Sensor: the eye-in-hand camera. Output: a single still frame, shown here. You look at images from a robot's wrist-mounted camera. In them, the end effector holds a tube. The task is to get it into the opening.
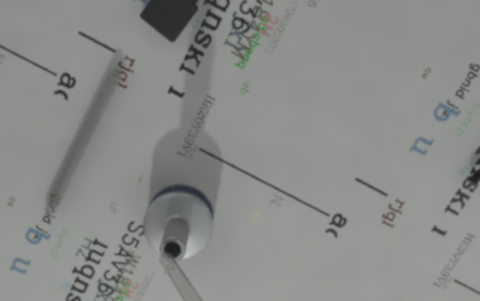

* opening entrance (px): (172, 250)
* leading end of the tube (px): (165, 258)
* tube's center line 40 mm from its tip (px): (190, 296)
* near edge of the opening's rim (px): (174, 242)
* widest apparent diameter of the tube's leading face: 14 px
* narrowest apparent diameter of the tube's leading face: 12 px
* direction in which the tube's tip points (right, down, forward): [-0.35, -0.26, 0.90]
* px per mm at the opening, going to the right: 2.1
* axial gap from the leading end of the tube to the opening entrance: 4 mm
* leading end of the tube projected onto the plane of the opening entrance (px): (166, 255)

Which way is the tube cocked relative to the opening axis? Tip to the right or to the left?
left

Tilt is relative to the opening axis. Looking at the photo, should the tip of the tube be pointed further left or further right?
It should be pointed further right.

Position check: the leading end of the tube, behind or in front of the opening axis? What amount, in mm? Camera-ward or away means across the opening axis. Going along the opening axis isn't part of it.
behind, 4 mm

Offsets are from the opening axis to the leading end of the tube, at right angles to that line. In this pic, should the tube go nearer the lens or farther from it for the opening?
Nearer
